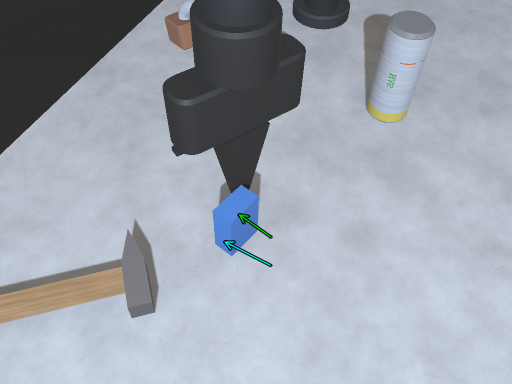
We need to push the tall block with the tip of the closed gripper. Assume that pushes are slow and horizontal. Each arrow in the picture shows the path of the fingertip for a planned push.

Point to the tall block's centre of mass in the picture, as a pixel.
(236, 221)

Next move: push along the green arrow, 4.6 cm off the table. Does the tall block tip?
Yes.
